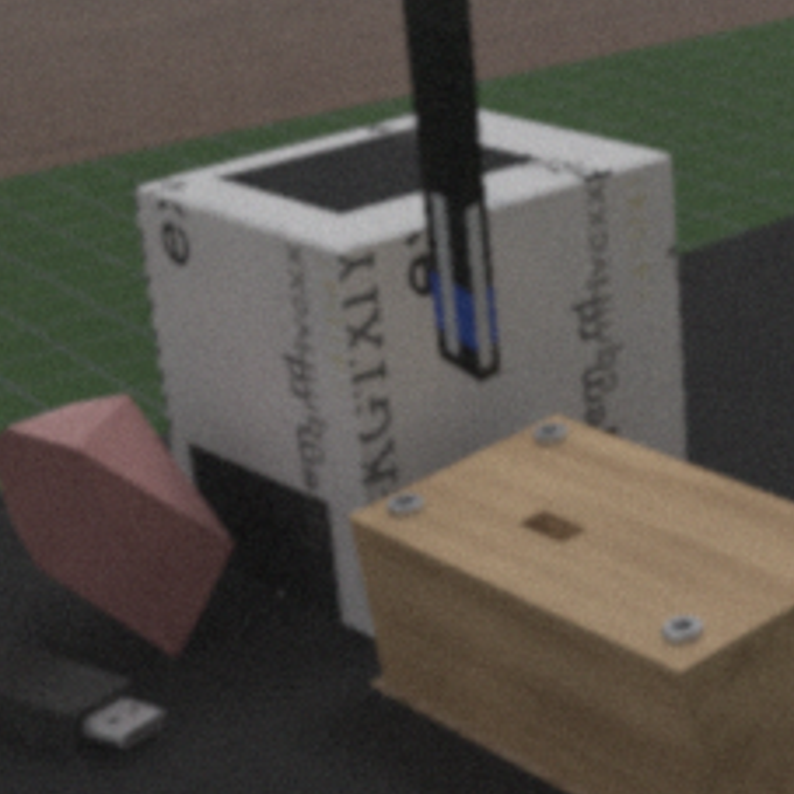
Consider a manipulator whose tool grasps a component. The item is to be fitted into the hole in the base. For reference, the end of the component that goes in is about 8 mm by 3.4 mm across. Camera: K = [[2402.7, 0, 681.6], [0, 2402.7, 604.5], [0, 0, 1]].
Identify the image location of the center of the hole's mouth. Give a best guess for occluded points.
[552, 526]
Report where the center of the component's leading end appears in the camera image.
[470, 366]
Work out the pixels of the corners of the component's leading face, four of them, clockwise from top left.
[442, 358], [458, 350], [497, 374], [481, 383]
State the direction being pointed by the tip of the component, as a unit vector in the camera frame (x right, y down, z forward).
[0.02, 0.75, 0.66]
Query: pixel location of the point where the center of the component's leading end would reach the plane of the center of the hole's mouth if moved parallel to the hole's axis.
[504, 548]
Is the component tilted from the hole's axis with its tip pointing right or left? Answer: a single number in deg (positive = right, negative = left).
-4
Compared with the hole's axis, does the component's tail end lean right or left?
Right
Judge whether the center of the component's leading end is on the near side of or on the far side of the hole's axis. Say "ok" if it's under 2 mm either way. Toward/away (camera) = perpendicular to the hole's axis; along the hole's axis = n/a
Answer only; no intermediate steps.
Near side
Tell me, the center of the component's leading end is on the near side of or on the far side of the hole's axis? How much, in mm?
Near side, 3.6 mm
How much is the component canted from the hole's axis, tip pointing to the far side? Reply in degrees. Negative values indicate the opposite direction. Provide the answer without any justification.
+12
